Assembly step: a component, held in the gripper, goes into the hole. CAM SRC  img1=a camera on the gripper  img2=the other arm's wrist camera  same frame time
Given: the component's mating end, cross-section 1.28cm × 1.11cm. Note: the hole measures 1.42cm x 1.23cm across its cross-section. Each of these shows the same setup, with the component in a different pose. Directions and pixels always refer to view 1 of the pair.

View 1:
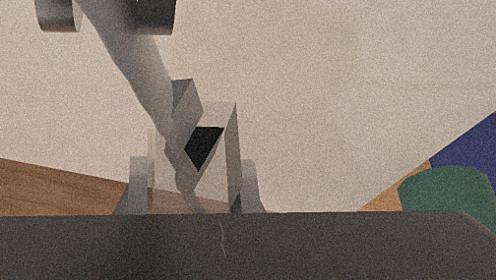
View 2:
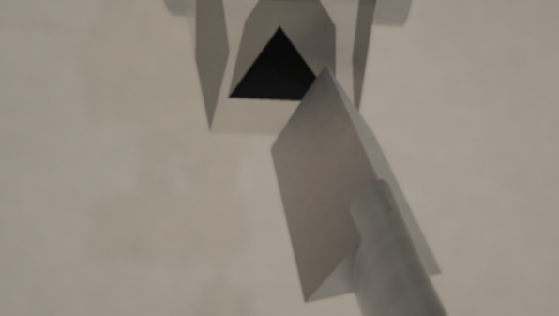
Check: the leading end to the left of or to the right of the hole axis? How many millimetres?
5 mm left
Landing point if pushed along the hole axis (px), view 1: (175,140)
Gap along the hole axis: 6 mm

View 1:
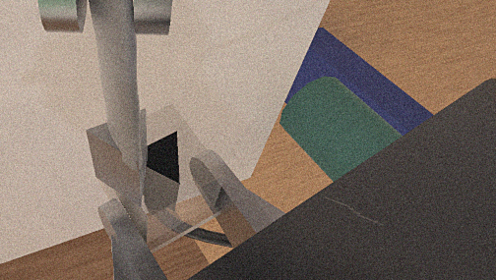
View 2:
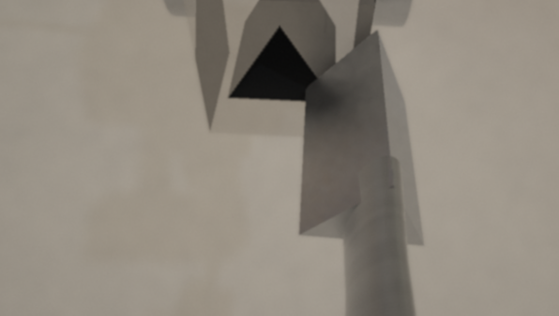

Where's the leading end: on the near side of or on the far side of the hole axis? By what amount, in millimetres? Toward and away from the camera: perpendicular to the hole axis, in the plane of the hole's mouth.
7 mm to the near side

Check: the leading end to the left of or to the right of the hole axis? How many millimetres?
7 mm left
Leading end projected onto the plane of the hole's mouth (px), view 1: (128,182)
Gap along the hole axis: 0 mm
